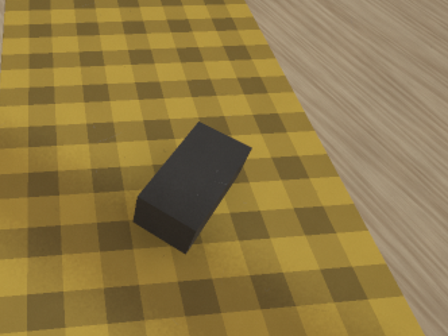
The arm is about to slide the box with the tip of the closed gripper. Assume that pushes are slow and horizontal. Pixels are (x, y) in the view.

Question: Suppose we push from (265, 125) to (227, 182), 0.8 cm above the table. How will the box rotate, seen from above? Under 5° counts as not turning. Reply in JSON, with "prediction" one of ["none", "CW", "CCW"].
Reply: {"prediction": "CW"}

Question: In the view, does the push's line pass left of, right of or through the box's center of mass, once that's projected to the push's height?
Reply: Right of it

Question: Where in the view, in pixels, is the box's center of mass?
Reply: (192, 185)

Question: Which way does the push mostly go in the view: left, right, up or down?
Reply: down
